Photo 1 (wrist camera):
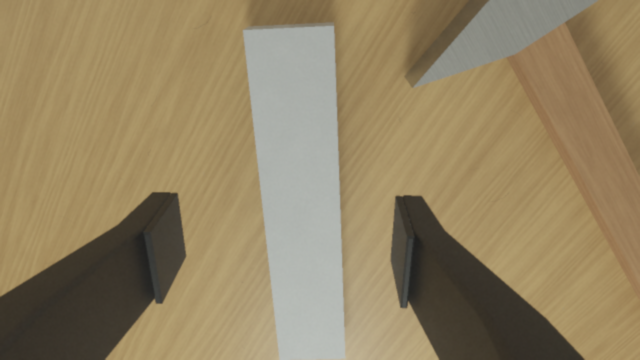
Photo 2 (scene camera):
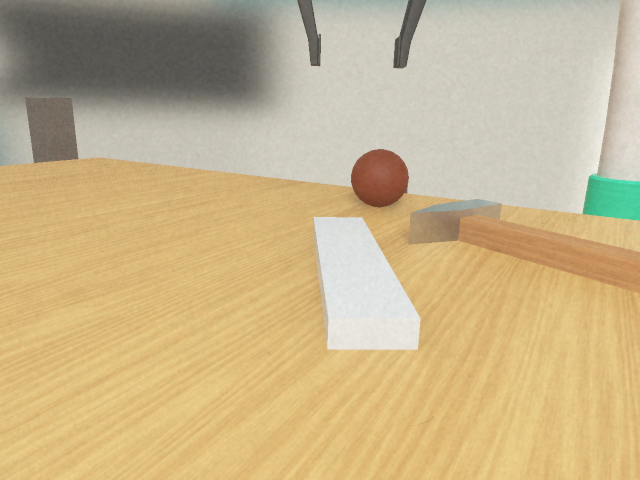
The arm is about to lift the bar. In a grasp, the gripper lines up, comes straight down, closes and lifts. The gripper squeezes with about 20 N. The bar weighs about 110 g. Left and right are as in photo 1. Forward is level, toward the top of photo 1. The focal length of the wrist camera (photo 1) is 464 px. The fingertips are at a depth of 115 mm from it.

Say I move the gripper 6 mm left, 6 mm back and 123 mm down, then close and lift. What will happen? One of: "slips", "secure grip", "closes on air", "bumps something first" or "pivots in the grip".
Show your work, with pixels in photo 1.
Open fingertips: [243, 111] and [348, 112]
Their height above the table: 8 mm
Way in: clear.
The fingers overlap it by 7 mm from their tips.
Width at the pads: 41 mm
Once gripped, the pads press on it head-on.
Weight: about 110 g
Center of mass: [303, 213], 58 mm horizontally from the middle of where it's gripped
The pads can hold that.
Answer: secure grip

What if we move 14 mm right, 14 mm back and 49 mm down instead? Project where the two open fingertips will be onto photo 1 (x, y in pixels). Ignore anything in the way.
[266, 191] and [412, 193]

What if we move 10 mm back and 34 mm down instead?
[217, 198] and [377, 201]

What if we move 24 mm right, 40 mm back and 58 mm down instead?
[297, 240] and [428, 242]

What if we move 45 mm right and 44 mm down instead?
[355, 161] and [513, 163]

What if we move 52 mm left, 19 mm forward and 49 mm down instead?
[61, 100] and [218, 102]

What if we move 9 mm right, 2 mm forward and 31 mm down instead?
[241, 169] and [410, 171]

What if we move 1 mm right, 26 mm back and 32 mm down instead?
[222, 244] and [377, 246]
